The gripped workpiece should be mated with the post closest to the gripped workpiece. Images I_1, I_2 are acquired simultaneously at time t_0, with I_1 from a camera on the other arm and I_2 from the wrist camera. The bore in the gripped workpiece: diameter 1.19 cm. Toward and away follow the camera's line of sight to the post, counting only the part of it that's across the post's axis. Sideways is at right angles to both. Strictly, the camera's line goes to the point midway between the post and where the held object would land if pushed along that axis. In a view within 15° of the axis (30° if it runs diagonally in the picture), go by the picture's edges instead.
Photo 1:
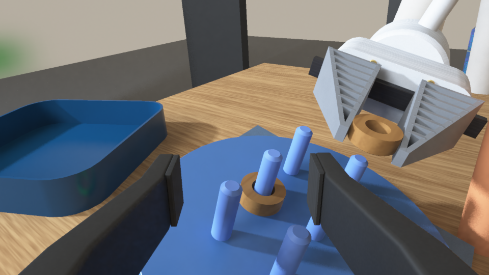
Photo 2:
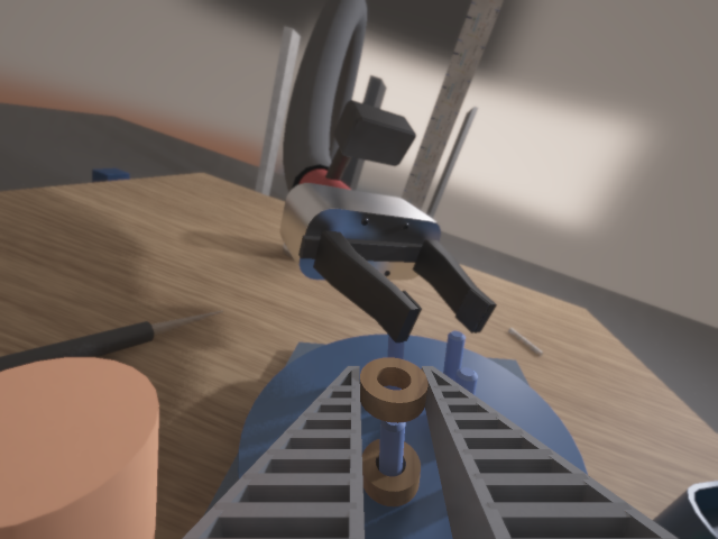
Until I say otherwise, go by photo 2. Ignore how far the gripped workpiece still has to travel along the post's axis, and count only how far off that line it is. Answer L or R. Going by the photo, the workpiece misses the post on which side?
L
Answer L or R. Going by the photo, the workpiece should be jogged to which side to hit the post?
R
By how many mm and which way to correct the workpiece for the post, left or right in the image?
0.9 mm right
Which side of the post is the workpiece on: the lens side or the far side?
the lens side
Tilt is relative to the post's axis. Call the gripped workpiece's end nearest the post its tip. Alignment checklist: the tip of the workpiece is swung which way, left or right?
left
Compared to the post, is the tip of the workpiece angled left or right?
Left.
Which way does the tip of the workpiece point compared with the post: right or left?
Left
